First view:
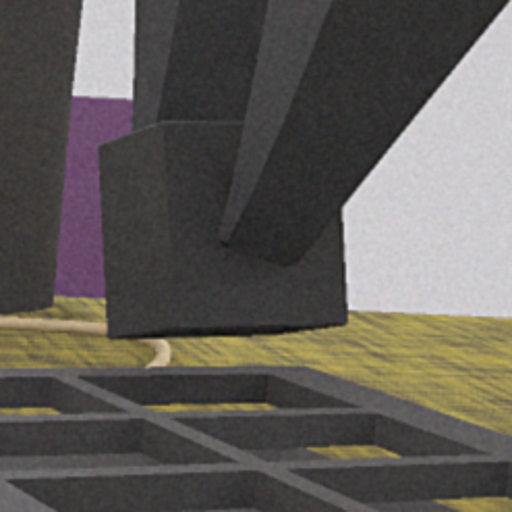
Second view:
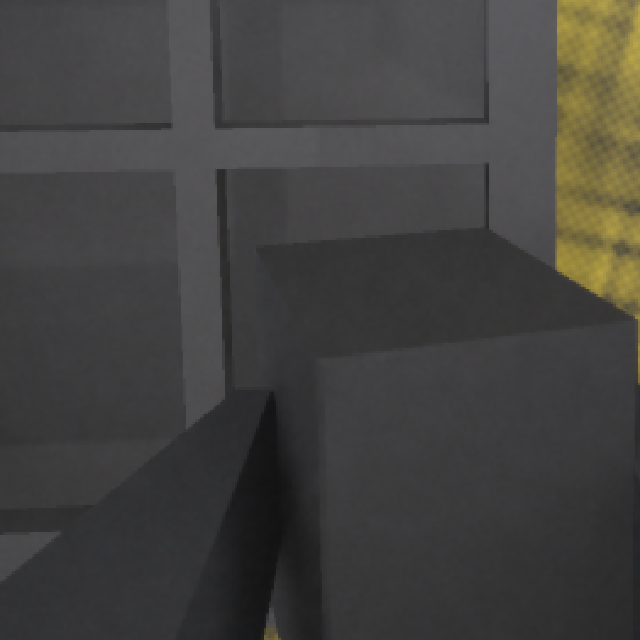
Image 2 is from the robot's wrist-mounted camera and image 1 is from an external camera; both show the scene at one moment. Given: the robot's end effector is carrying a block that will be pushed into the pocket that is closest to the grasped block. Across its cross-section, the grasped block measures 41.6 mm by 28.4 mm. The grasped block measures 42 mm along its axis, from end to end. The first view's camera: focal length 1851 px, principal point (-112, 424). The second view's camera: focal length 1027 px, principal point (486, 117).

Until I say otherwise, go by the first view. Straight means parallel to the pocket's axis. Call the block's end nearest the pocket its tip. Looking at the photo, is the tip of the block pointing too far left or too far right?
It's pointing too far right.

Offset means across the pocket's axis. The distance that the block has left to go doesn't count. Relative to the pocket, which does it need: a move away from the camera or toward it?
toward

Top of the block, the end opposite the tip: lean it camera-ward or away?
Camera-ward

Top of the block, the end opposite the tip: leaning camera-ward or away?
Away

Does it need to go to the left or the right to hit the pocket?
left

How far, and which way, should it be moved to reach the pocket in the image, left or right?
1.1 mm left
